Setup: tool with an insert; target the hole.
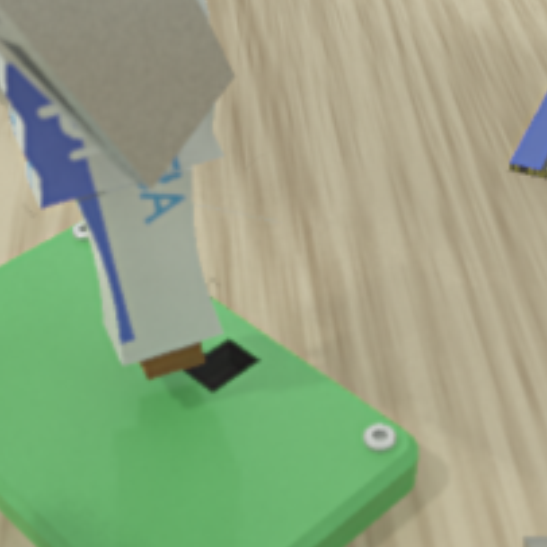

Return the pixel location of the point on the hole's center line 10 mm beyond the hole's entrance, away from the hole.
(215, 316)
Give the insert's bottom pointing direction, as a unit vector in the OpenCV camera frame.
[0.12, 0.74, 0.67]
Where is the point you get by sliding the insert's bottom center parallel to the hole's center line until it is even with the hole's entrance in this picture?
(173, 377)
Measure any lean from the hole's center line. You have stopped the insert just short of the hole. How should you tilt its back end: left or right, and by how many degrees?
Right, 4°
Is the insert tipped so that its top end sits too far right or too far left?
left
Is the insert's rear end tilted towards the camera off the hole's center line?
No
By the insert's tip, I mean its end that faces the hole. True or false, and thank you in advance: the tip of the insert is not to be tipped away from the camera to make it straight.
False
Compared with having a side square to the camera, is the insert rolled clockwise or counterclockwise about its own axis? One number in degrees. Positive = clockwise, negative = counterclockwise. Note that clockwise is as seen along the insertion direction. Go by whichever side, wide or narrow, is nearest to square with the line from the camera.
-8
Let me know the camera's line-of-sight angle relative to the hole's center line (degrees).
46°
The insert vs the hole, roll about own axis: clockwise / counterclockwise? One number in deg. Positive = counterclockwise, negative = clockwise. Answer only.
-22
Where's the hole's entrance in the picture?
(220, 364)
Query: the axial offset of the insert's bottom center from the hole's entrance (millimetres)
3.8 mm
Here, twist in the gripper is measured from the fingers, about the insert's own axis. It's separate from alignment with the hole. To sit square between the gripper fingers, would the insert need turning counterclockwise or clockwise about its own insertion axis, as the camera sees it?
Counterclockwise
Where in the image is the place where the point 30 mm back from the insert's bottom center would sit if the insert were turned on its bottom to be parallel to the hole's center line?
(144, 194)
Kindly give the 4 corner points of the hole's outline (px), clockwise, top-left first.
(180, 369), (228, 337), (261, 360), (212, 394)
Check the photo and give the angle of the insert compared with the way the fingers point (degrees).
29°
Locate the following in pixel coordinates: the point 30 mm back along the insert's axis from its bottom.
(128, 183)
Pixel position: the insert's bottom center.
(170, 360)
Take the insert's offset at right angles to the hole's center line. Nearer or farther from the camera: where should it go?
farther
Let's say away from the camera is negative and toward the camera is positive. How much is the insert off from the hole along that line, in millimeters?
+1.5 mm
